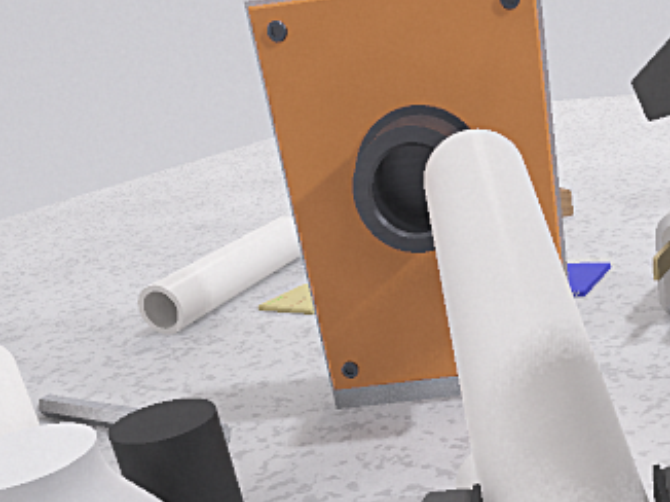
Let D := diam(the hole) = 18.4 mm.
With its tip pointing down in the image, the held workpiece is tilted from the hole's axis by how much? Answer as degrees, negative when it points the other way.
-15
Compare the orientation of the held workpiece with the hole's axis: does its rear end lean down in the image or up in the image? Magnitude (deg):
Down, 15 degrees
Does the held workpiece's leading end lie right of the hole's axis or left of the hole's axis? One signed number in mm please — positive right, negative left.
+14
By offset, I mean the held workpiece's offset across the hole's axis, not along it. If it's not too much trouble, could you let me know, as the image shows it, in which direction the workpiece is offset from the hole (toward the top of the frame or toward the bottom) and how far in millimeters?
Toward the top of the frame, 9 mm
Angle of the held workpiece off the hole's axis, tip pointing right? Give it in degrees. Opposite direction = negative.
-9
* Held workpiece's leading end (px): (475, 179)
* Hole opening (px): (414, 191)
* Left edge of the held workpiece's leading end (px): (424, 182)
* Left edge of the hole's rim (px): (371, 191)
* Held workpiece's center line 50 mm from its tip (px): (519, 343)
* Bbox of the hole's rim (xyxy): [371, 146, 457, 234]
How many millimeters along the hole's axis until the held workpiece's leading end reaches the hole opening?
Unclear from nearly end-on: about 24 to 46 mm. A side view would help.
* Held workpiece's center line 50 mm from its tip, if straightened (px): (461, 254)
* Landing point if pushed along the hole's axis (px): (481, 146)
